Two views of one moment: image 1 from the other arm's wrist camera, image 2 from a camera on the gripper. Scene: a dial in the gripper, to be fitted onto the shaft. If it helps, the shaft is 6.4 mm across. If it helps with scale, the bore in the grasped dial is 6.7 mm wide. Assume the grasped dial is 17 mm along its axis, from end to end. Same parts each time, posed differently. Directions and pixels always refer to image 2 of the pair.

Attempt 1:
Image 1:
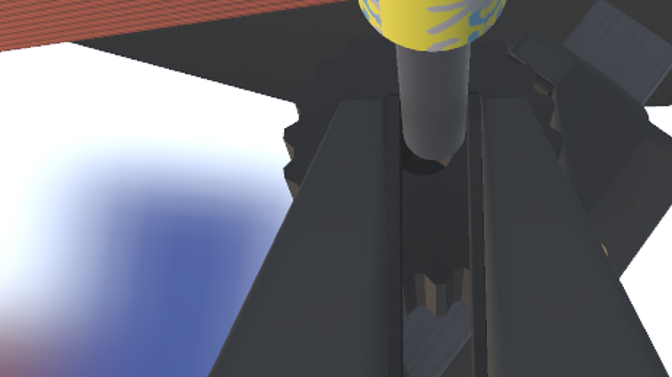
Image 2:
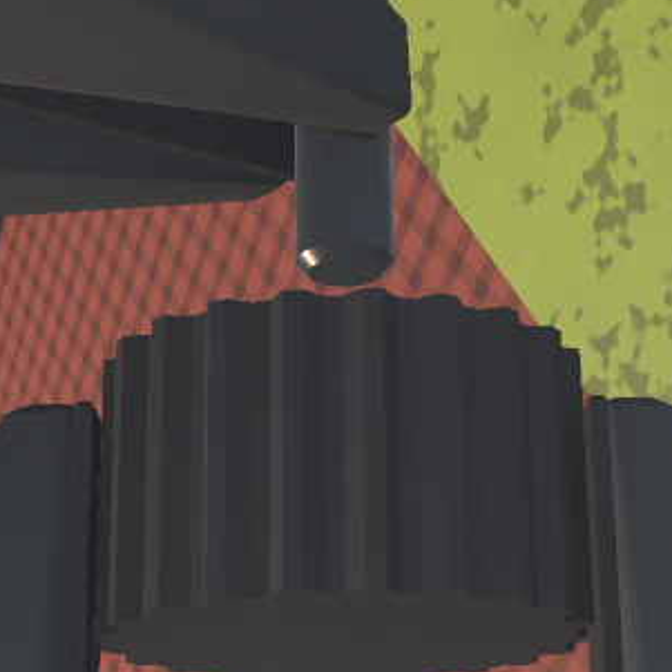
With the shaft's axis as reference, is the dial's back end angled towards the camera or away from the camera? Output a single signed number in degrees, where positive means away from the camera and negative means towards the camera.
0
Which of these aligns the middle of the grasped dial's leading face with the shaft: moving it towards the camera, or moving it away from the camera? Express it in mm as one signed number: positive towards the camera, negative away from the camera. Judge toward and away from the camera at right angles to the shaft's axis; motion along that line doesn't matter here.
1.4
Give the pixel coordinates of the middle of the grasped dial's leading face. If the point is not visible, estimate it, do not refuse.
[343, 374]
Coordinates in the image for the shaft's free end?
[345, 273]
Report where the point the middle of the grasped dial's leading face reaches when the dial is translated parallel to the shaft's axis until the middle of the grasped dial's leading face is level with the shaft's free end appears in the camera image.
[342, 281]

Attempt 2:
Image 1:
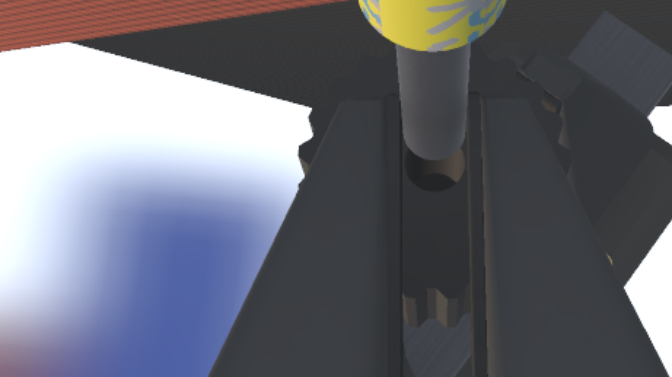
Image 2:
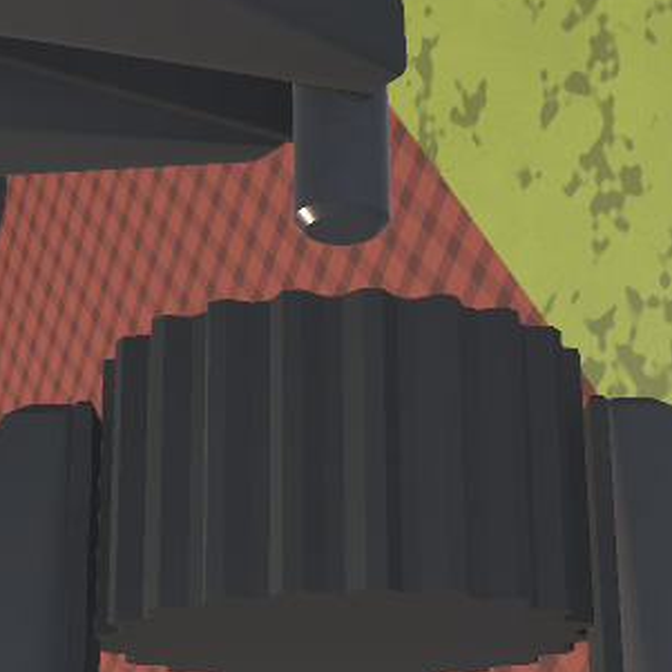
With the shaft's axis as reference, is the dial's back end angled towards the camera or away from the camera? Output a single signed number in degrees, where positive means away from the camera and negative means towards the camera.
0
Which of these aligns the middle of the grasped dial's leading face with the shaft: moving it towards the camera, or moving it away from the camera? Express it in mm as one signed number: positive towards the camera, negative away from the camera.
0.0
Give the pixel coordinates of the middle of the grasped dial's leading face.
[343, 374]
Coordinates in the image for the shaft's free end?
[342, 230]
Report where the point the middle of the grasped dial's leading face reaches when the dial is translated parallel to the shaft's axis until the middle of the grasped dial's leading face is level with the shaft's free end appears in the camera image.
[342, 230]

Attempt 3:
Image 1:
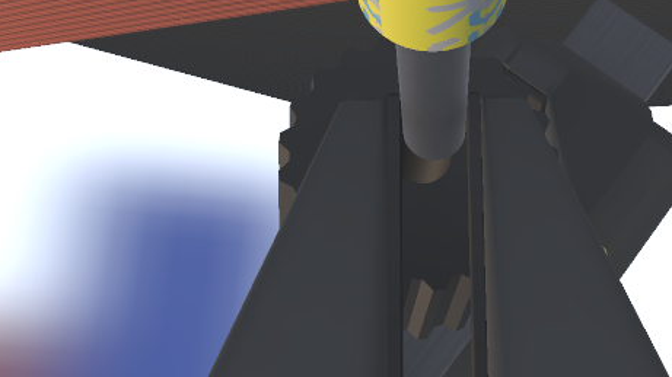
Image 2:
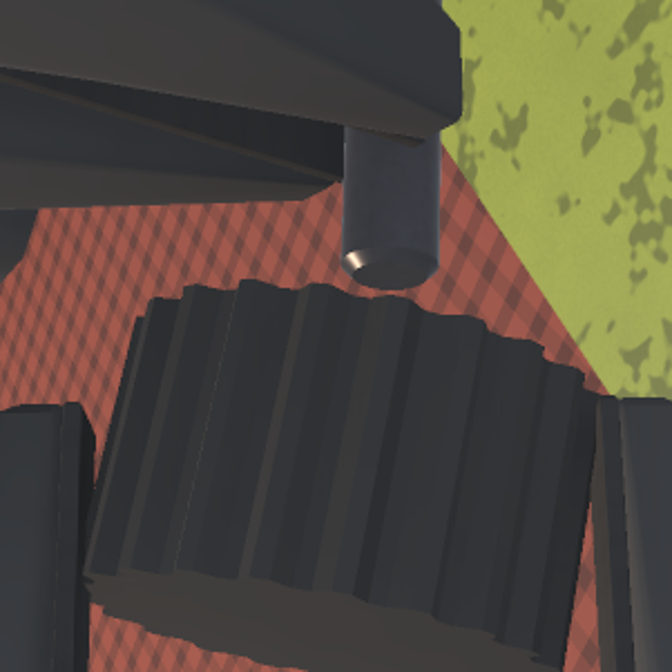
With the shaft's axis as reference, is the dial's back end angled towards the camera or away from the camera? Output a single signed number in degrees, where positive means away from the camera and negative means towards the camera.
1
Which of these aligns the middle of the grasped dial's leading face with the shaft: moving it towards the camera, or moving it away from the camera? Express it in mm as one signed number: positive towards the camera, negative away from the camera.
1.1
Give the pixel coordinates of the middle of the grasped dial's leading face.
[369, 374]
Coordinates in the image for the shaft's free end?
[389, 276]
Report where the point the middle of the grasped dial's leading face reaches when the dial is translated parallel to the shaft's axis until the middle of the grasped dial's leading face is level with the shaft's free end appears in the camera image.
[371, 282]

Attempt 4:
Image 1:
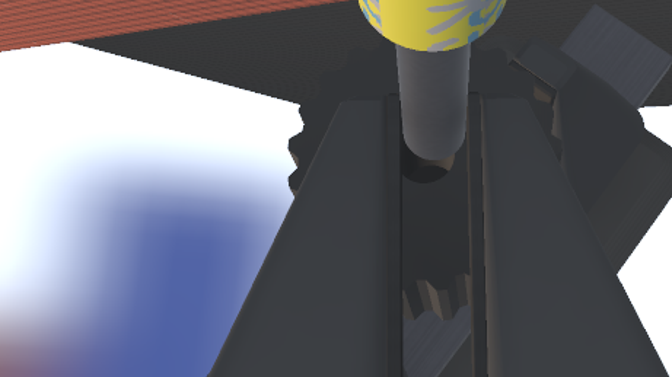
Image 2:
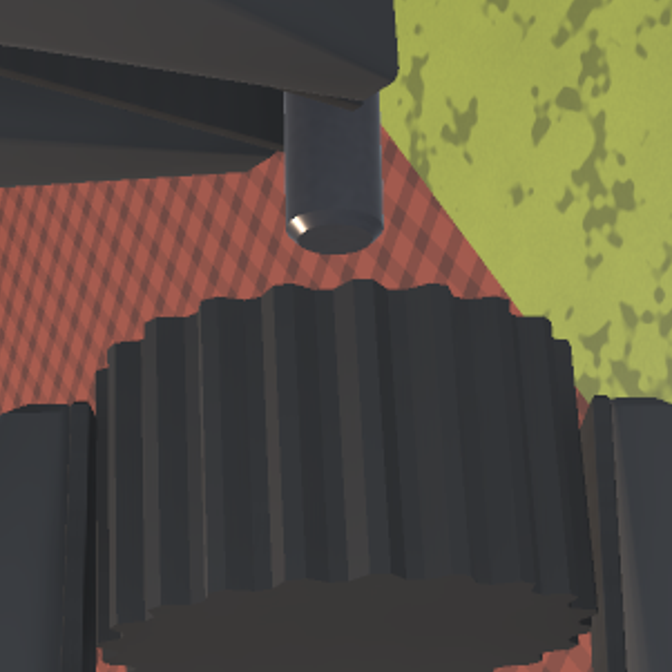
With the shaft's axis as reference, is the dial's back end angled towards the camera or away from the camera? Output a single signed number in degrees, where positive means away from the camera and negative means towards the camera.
-2
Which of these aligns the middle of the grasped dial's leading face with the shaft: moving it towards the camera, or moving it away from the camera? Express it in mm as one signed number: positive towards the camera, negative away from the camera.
1.3
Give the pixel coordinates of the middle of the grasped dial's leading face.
[335, 378]
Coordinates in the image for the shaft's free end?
[335, 239]
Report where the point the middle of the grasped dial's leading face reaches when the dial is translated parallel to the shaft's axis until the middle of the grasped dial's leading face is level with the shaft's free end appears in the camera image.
[332, 248]

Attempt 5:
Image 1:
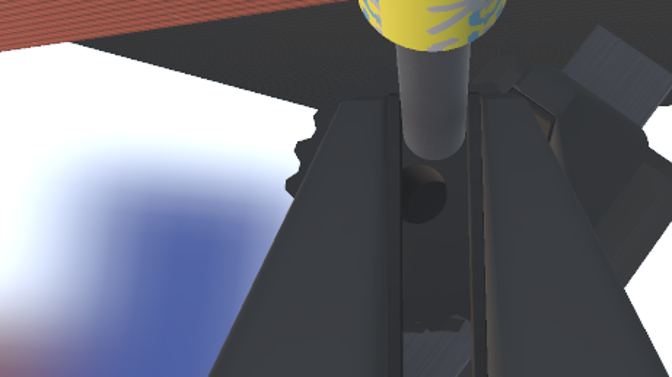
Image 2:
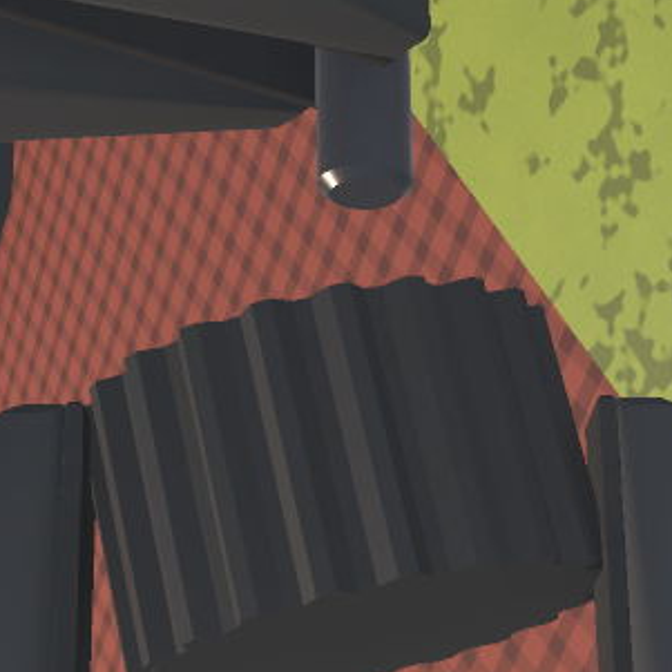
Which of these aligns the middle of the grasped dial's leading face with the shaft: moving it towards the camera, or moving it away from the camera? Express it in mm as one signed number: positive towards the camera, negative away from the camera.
-0.1
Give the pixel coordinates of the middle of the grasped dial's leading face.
[315, 376]
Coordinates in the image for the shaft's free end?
[365, 194]
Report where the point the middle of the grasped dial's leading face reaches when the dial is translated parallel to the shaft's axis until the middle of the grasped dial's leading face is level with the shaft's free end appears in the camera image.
[314, 194]

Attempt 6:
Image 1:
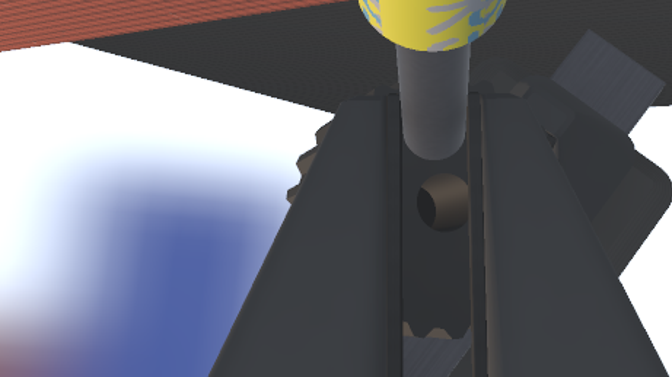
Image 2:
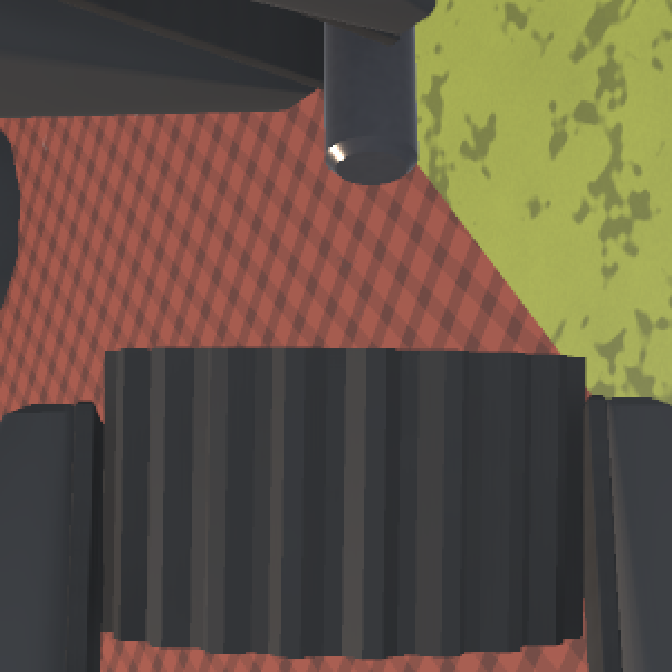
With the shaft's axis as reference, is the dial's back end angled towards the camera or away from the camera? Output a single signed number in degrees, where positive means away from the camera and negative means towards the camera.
20
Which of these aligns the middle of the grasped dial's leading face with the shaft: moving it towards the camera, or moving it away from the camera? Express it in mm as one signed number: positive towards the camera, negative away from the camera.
-2.9
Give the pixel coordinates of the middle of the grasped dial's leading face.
[347, 355]
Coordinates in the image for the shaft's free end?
[371, 168]
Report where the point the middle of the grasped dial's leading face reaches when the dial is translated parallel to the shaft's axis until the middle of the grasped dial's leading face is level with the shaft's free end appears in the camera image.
[344, 148]
